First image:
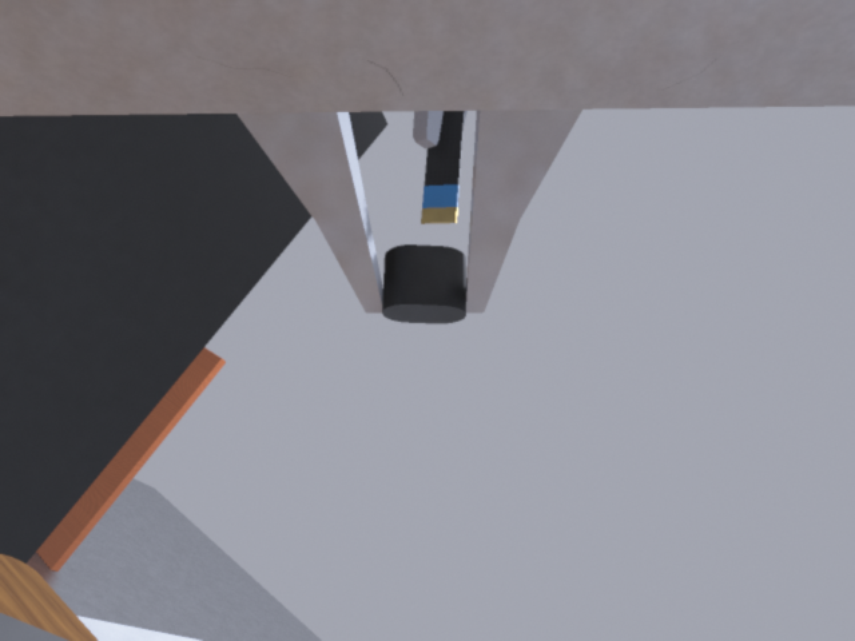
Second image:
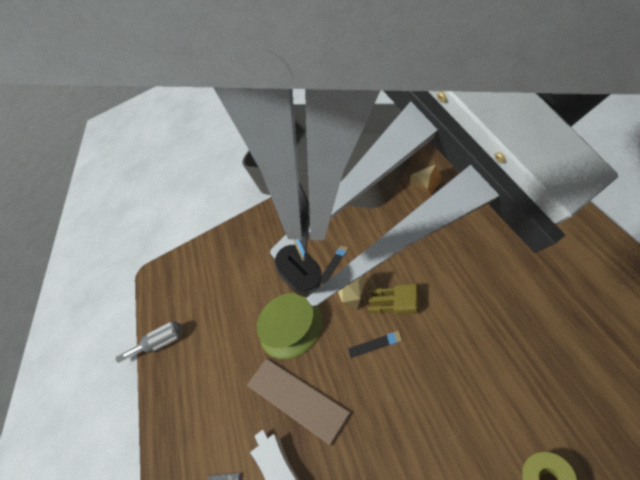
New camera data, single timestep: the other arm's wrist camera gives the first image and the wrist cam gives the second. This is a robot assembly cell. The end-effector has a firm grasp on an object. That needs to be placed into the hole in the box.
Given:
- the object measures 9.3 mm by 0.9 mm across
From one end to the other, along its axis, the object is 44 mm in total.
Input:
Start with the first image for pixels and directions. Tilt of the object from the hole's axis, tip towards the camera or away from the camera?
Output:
Away
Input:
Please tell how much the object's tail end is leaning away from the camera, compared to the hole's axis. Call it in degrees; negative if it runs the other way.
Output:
-9
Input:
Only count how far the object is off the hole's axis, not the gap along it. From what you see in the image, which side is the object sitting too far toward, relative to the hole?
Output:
The right
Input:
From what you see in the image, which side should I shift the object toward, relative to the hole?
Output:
The left
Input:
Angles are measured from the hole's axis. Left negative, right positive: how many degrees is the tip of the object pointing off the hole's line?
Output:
-4°
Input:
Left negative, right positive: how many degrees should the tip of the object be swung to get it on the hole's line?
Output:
4°
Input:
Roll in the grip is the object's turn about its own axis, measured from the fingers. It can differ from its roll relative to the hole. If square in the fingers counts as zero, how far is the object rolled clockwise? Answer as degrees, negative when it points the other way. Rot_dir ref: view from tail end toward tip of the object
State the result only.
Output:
-25
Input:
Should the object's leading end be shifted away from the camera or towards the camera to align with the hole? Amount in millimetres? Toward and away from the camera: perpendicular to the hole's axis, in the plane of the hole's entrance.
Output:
3.3 mm away
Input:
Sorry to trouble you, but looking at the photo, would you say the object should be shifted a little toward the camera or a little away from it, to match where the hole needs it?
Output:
away
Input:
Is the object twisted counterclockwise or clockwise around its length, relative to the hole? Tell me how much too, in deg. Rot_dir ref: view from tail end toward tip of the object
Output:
21° clockwise
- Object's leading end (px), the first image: (438, 223)
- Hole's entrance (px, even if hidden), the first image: (427, 255)
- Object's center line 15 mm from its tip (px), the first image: (442, 167)
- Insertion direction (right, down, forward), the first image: [-0.02, 0.95, -0.33]
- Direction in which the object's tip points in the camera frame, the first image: [-0.08, 0.98, -0.17]
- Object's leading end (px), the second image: (299, 250)
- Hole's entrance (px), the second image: (298, 265)
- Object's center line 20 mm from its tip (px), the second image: (301, 229)
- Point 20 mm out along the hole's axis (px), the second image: (295, 254)
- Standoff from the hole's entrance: 7.5 mm
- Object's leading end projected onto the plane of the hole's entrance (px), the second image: (300, 255)
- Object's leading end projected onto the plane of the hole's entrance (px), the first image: (438, 249)
